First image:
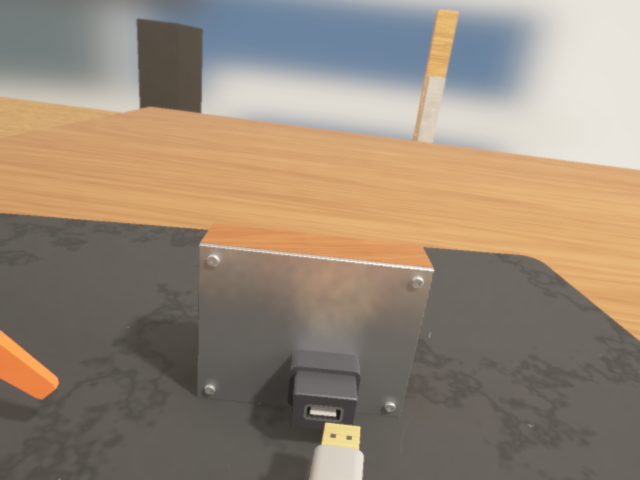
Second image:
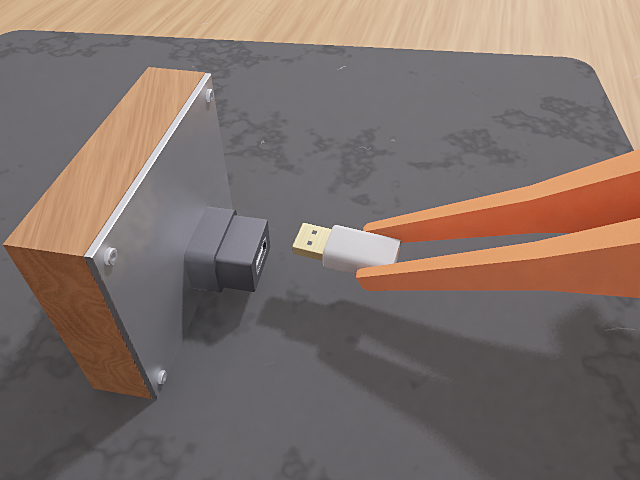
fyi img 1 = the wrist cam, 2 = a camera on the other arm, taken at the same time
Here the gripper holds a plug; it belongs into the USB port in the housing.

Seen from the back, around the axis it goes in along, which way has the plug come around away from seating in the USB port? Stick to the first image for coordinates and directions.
Counterclockwise
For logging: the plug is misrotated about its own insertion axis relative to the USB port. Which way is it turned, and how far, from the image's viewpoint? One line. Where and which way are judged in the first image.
counterclockwise 6 degrees
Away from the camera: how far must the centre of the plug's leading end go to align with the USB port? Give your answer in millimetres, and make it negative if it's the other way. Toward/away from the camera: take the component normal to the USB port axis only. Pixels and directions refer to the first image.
5.0
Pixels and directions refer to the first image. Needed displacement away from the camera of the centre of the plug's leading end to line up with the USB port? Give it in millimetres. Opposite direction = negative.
5.0
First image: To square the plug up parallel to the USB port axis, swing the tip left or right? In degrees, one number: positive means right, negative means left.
-8
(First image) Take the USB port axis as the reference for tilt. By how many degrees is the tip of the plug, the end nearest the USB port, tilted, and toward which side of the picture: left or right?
8° to the right
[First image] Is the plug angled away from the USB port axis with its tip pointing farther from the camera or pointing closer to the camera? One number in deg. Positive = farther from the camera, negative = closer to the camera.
1
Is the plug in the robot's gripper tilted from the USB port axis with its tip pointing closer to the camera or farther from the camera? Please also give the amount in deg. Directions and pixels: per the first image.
1° farther
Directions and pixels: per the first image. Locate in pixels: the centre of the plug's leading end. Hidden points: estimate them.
[342, 429]
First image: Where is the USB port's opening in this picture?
[323, 413]
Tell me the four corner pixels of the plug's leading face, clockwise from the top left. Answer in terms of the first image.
[325, 422], [360, 426], [359, 436], [325, 432]
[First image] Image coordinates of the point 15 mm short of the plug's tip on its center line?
[337, 465]
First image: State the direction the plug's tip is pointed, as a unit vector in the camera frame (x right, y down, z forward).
[0.14, -0.36, 0.92]
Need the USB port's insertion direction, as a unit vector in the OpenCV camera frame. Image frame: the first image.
[0.01, -0.37, 0.93]
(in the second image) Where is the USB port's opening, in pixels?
[261, 255]
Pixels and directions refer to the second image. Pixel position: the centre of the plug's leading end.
[297, 237]
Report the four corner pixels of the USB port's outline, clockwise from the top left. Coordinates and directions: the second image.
[265, 238], [266, 248], [257, 272], [256, 263]
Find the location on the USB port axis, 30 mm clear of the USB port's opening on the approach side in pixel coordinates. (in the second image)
[340, 266]
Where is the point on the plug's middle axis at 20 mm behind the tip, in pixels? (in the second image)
[349, 250]
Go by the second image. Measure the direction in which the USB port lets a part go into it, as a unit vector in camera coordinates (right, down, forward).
[-0.98, -0.13, 0.13]
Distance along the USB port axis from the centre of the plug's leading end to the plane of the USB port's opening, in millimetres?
12.9 mm
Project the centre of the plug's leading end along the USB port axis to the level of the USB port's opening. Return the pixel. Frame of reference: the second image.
[264, 233]
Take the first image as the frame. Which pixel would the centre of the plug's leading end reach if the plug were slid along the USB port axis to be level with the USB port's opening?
[341, 402]
